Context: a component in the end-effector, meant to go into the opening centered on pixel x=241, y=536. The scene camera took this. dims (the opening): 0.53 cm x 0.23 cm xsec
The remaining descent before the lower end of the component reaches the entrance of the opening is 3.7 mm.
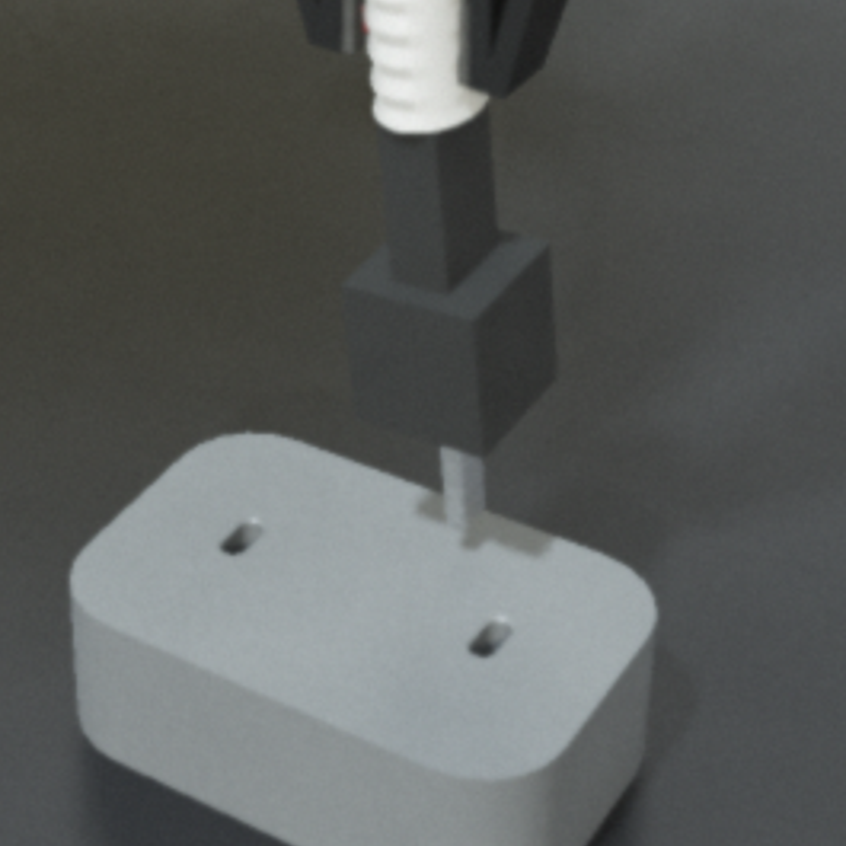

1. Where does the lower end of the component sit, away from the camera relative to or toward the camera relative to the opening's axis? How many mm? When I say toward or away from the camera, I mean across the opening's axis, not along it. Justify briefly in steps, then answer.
Tip at (466, 514), opening at (241, 536)
Gap along the axis ≈ 3.7 mm
Pushed straight in, it lands at (465, 546)
Its miss has a component of 2.6 px toward the camera
Scale that way ≈ 6.91 px/mm
Offset = 2.6 / 6.91 = 0.4 mm
=> Toward, 0.4 mm
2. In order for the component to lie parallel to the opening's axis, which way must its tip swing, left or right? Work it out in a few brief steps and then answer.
Tip at (466, 514)
50 mm back along its center line: (425, 26)
If it were straight, that would be at (486, 20)
The difference has a component of 61.6 px left
At about 12.65 px/mm, that's 61.6 / 12.65 = 4.9 mm
Its top leans asin(4.9 / 50) = 6° that way, so its tip points right
=> Left
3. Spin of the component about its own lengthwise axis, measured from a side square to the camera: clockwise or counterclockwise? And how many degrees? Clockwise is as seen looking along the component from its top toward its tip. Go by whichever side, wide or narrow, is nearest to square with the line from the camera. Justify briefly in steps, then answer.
Across its tip, its midline runs from (456, 511) to (476, 517)
Square to the camera, that would run from (455, 515) to (477, 514)
So it's rolled about 32° clockwise
=> Clockwise, 32°
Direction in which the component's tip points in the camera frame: [0.16, 0.86, 0.48]
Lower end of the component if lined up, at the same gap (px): (241, 504)
